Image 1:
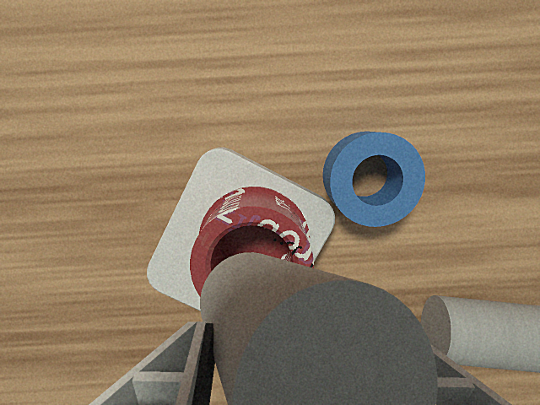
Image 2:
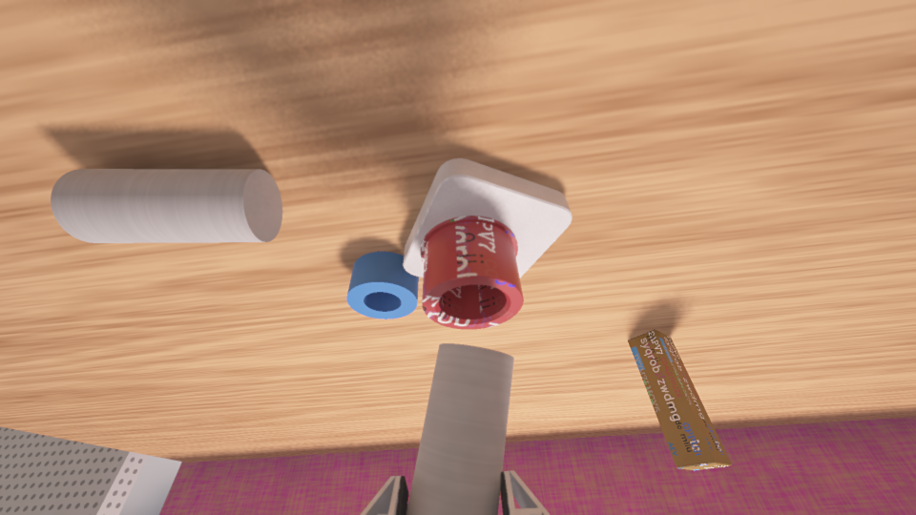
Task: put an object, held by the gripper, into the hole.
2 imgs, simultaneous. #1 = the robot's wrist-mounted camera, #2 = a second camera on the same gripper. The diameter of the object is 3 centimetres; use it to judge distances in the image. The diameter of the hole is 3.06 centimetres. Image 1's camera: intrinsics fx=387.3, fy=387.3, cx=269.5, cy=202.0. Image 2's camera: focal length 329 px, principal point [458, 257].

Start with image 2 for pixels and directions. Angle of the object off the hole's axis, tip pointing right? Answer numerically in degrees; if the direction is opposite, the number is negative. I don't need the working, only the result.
13

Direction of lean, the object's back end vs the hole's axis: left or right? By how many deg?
left, 13 deg

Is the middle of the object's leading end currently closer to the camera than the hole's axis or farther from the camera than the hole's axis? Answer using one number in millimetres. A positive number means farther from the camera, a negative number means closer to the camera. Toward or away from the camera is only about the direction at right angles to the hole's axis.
-2.5

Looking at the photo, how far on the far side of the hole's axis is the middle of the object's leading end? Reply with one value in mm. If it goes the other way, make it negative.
-2.5

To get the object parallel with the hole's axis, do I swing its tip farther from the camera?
yes

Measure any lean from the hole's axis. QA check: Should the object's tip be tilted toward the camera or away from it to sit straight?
The tip should be tilted 16° away from the camera.
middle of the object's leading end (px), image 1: [249, 301]
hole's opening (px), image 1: [251, 267]
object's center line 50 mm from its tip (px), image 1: [299, 350]
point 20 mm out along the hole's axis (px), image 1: [249, 290]
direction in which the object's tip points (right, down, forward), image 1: [-0.24, 0.07, 0.97]
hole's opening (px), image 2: [472, 306]
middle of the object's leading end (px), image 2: [476, 352]
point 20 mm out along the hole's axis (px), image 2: [475, 348]
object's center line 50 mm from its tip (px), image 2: [453, 502]
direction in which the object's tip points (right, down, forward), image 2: [0.17, -0.91, 0.39]
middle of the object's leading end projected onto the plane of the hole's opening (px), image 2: [472, 303]
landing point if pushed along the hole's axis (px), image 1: [251, 273]

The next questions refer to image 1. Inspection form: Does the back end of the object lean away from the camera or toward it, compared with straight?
The back end leans 17° toward the camera.

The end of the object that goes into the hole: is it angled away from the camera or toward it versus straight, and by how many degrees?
Away from the camera, 17°
